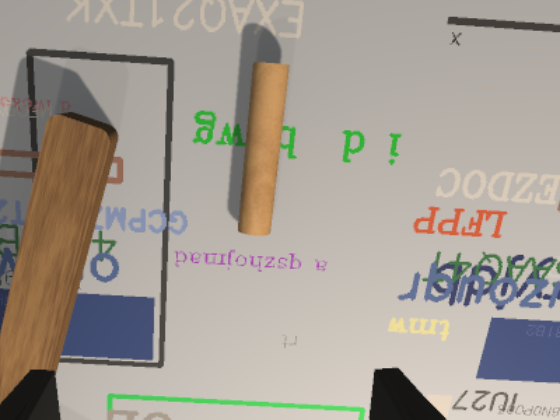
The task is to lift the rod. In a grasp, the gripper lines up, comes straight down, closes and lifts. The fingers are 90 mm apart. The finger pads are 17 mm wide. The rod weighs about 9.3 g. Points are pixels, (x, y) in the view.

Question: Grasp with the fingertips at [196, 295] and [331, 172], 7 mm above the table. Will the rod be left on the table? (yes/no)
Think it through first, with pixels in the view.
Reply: Way in: clear.
The fingers overlap it by 9 mm from their tips.
They meet a corner or a slope.
That's too steep for friction to hold.
Answer: yes
